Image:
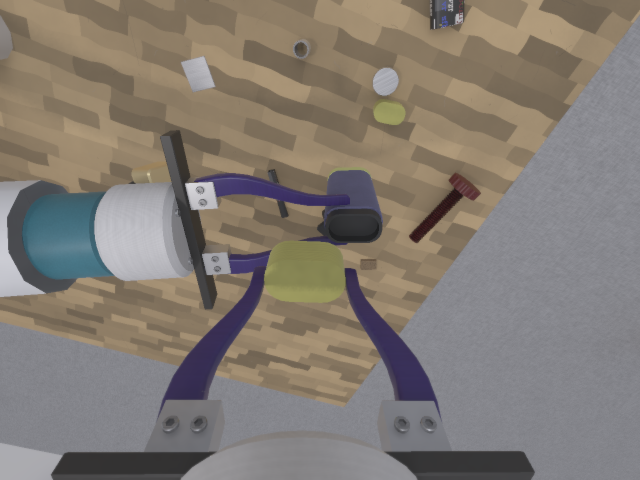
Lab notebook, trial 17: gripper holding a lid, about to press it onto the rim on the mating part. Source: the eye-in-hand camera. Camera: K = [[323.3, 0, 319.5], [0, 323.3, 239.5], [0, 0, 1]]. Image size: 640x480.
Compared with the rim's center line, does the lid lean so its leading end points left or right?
Left
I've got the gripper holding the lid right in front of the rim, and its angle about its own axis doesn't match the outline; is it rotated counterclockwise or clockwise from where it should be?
It's rotated 4.1° clockwise from where it should be.
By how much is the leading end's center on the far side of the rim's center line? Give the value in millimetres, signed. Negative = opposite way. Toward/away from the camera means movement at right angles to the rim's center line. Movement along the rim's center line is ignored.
+6.4
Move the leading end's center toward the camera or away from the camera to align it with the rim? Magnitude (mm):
Toward, 6.4 mm
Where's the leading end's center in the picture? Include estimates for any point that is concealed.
[306, 261]
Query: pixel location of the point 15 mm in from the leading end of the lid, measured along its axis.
[305, 276]
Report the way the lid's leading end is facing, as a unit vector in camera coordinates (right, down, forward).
[0.00, -0.48, 0.88]
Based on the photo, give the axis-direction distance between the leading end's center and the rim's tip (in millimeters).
30.1 mm
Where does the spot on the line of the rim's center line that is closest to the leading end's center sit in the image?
[356, 253]
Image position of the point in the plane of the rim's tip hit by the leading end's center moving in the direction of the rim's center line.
[310, 236]
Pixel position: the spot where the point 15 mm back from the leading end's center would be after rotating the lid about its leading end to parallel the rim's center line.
[303, 276]
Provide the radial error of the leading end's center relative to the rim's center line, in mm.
28.2 mm
